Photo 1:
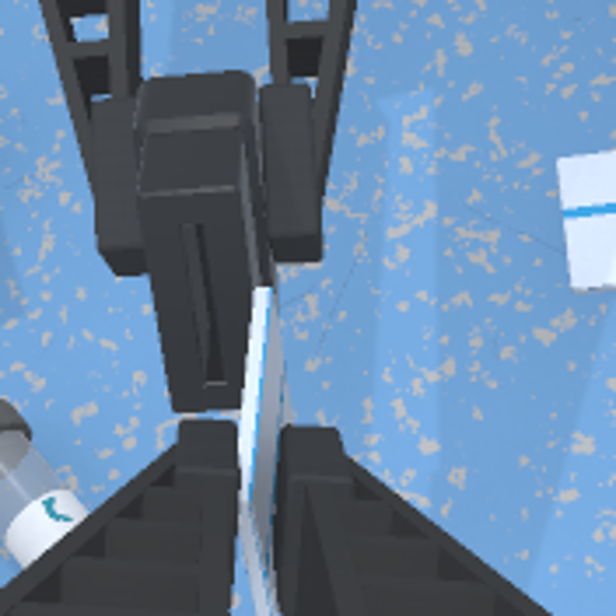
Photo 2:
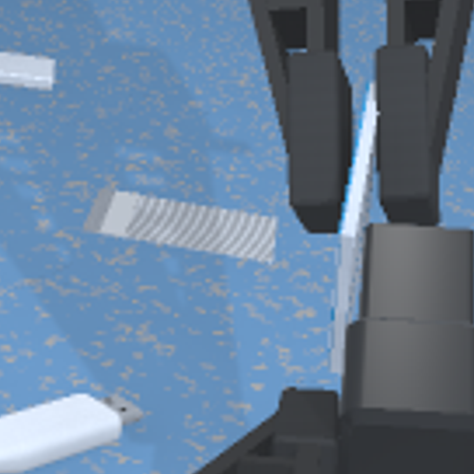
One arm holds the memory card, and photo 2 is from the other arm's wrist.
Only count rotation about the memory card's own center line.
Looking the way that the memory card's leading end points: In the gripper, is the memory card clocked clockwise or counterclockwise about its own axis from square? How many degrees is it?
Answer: counterclockwise, 11.1°
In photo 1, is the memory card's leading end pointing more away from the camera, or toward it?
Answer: away
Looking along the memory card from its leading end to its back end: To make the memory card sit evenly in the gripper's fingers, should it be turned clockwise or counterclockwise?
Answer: counterclockwise
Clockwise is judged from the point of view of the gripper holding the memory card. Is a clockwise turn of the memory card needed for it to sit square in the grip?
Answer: yes
